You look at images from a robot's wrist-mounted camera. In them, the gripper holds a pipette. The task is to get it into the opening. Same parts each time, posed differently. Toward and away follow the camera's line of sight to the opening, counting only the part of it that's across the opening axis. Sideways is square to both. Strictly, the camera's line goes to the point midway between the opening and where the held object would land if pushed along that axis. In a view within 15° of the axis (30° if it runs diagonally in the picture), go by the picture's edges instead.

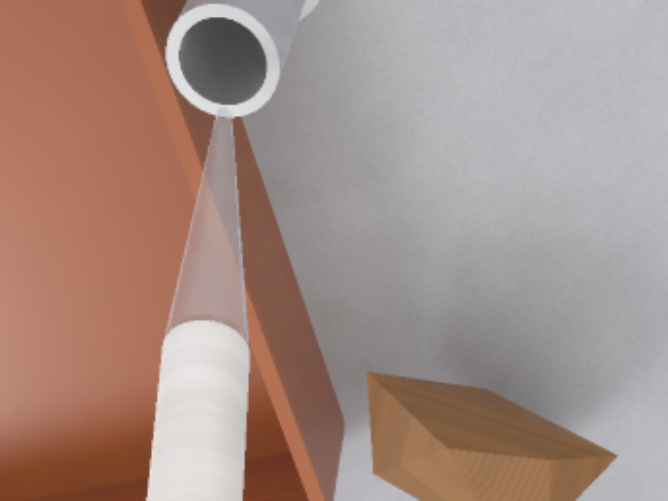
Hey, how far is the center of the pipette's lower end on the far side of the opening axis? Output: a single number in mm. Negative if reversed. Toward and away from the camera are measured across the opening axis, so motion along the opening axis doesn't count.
4
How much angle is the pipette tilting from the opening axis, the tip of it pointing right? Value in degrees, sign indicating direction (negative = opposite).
-10
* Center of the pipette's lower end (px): (224, 113)
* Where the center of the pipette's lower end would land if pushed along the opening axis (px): (231, 97)
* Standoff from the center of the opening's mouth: 5 mm

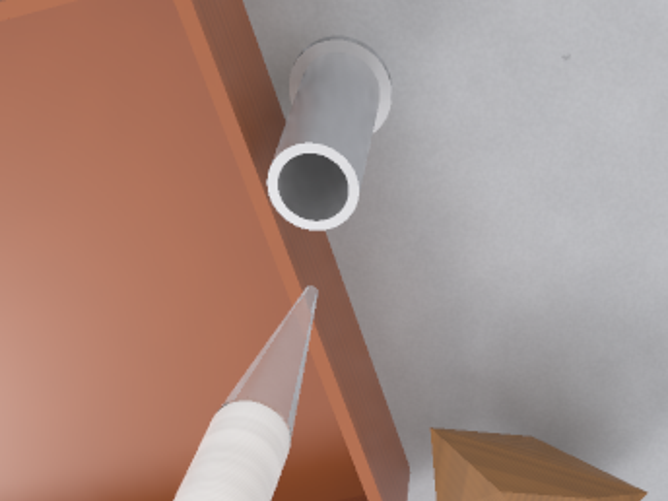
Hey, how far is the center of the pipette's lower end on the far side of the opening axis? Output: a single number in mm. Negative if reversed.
1
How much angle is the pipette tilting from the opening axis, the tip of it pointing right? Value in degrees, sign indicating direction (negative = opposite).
4
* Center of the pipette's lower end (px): (311, 291)
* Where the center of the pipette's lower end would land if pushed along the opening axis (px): (334, 198)
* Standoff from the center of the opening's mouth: 30 mm

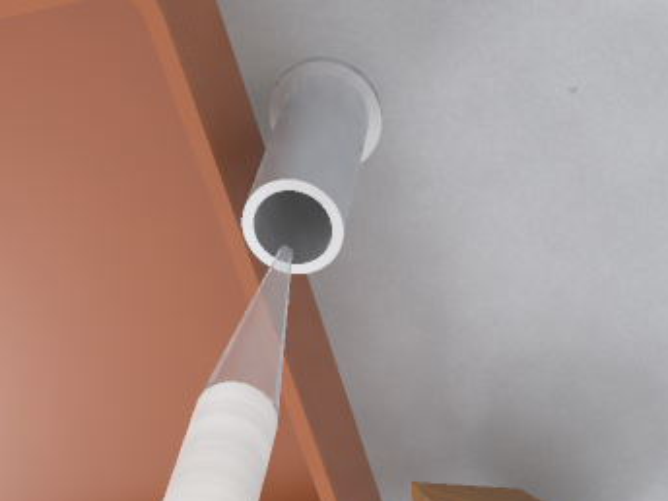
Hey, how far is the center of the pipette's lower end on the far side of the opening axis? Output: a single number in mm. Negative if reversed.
0
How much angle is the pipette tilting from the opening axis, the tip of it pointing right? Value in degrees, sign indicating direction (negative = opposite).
0
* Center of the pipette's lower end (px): (285, 251)
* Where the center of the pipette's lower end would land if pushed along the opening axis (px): (292, 227)
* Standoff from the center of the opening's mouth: 7 mm

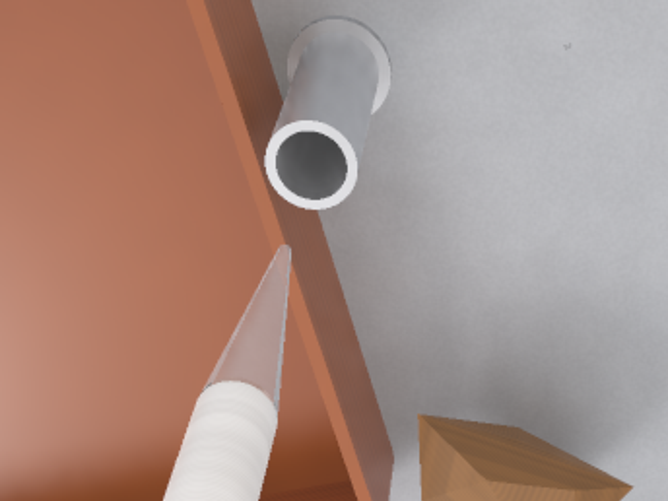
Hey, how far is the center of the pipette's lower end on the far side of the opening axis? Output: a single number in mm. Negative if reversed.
-1
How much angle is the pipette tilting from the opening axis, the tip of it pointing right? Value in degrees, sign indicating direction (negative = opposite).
0
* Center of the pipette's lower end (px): (284, 250)
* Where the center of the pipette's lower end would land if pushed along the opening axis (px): (311, 160)
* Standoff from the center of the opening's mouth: 30 mm

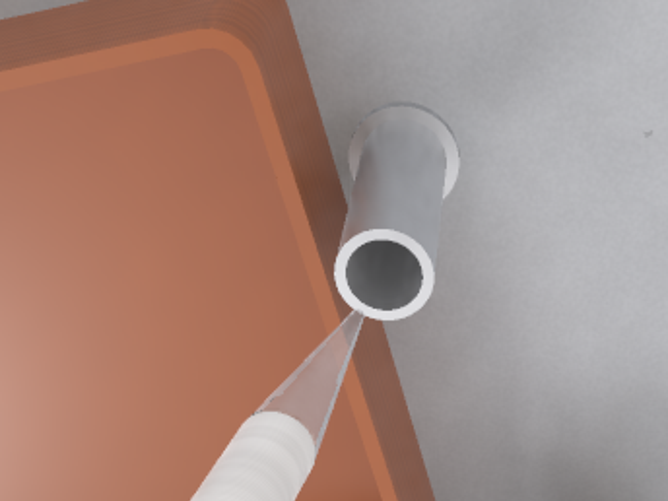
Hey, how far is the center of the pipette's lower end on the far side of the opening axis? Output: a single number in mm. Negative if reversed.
3
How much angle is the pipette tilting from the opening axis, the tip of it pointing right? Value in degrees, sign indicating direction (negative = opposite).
8
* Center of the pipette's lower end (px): (358, 315)
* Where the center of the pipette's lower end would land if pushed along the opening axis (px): (362, 290)
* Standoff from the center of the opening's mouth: 7 mm
